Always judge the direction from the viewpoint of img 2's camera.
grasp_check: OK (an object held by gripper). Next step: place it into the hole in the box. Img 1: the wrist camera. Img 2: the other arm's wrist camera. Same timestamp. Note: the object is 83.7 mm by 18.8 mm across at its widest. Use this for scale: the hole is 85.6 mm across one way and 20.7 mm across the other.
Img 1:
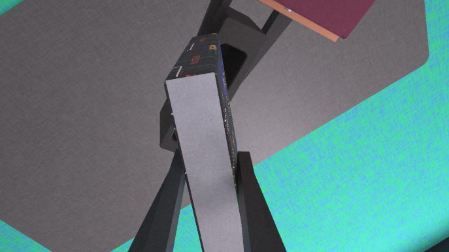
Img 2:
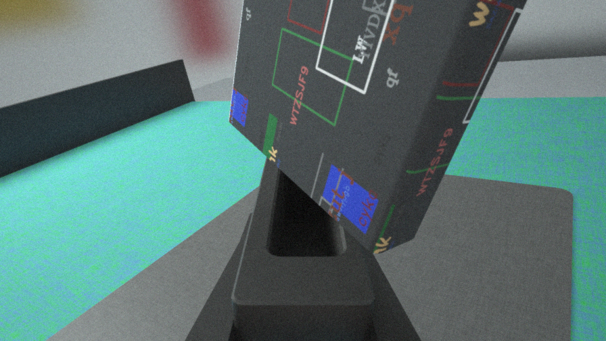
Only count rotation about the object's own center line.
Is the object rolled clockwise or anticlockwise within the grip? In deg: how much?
12° anticlockwise
